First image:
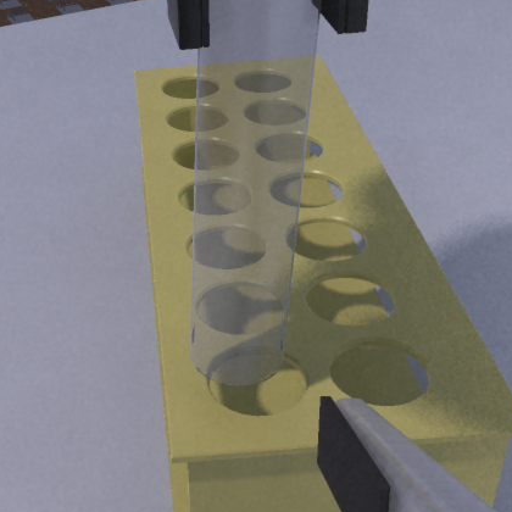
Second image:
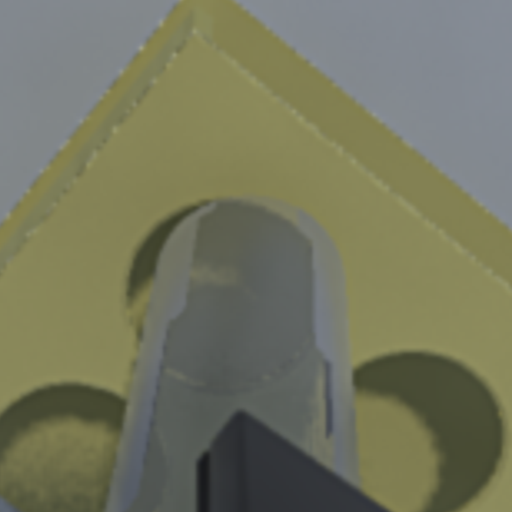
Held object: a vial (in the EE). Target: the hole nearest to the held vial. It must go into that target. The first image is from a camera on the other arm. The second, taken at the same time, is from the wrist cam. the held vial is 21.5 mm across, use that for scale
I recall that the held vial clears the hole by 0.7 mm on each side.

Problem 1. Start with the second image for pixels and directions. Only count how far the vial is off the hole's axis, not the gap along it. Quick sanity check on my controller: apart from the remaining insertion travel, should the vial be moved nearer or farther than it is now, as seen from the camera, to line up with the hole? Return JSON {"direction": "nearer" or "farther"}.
{"direction": "farther"}
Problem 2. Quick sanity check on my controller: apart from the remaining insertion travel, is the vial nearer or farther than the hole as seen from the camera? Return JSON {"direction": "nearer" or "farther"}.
{"direction": "nearer"}
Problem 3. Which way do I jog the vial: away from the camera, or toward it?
away
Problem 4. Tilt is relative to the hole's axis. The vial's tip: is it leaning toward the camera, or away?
toward
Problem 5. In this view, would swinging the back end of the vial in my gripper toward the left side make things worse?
Yes
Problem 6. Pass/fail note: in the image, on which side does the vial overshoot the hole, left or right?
Right
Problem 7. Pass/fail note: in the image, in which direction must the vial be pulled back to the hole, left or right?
Left
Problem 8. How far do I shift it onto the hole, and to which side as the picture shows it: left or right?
3 mm to the left
